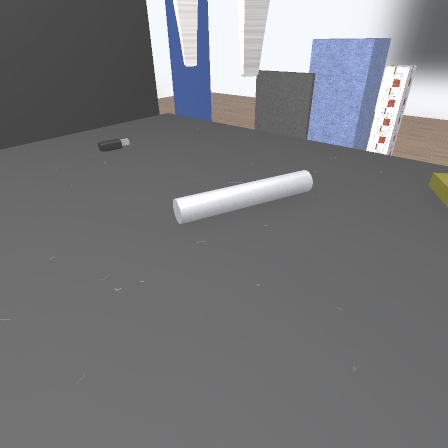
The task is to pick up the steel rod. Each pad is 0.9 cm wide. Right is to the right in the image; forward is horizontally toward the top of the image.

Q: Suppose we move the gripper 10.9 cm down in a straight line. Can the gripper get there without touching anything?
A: Yes.
